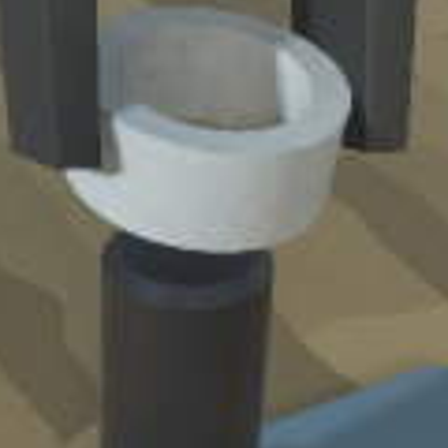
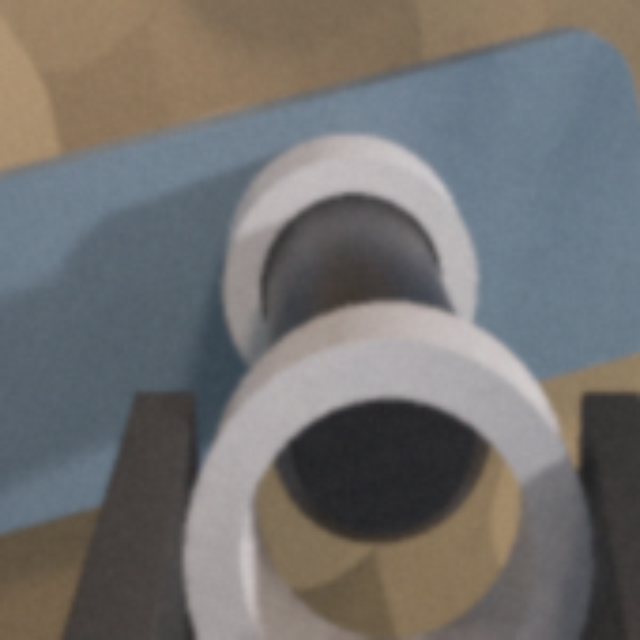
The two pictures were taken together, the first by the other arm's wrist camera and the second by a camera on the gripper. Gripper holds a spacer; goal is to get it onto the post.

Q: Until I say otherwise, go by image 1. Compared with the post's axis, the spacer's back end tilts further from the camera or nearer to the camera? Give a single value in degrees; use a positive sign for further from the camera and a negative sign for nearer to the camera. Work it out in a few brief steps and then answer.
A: If it were straight, the spacer would be seen about 60° from end-on
It's seen about 56° from end-on
Its back end leans 60 - 56 = 4° nearer to the camera, so its leading end points further from the camera
So: -4
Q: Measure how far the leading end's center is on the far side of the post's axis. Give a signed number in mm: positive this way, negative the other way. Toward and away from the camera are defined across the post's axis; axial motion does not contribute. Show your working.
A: Image 1: leading end at (194, 170), post at (188, 245)
Image 2: leading end at (388, 494), post at (383, 437)
Let g be the gap along the axis, d the offset away from image 1's camera, and s the offset to the right in image 1
s ≈ 0.2 mm
In image 1 it looks 9.5 mm out along the axis: 0.84 g + 0.55 d = 9.5
In image 2 it looks -0.6 mm across the axis (right is positive): -0.54 d - 0.84 s = -0.6
Solving: g = 10.8 mm, d = 0.8 mm
So: 0.8
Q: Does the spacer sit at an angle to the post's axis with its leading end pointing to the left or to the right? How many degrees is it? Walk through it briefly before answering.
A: Leading end at (194, 170)
10 mm back along its center line: (207, 104)
If it were straight, that would be at (197, 100)
The difference has a component of 10.0 px to the right
At about 8.17 px/mm, that's 10.0 / 8.17 = 1.2 mm
Its back end leans asin(1.2 / 10) = 7° that way, so its leading end points to the left
So: 7° left
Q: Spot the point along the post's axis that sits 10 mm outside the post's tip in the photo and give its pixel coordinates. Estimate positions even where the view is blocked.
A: (191, 179)
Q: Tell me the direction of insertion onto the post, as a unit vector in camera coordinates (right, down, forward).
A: [0.01, 0.85, 0.52]
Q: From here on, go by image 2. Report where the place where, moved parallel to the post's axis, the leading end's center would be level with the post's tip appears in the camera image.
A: (378, 444)
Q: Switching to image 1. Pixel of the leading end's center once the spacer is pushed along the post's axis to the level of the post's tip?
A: (190, 242)
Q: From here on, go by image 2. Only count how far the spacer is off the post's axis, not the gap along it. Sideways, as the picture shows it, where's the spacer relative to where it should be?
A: Too far left
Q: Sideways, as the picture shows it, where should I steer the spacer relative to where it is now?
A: Further right
